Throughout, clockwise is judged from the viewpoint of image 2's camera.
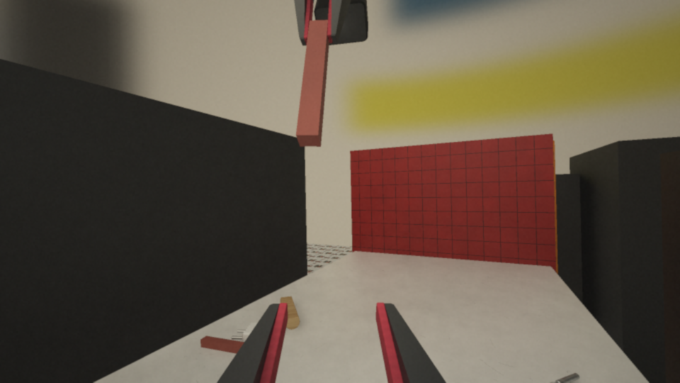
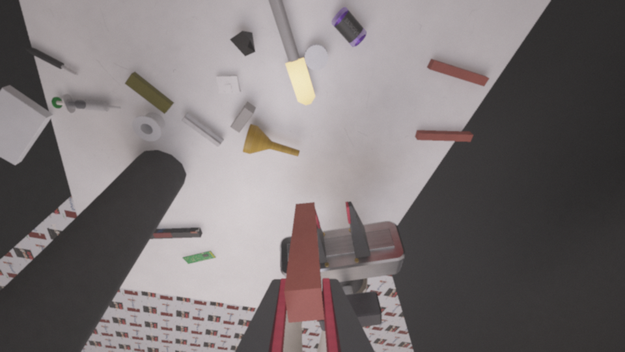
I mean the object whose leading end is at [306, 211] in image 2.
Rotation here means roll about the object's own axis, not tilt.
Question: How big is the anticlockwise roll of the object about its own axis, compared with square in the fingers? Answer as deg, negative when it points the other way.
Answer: 6.0
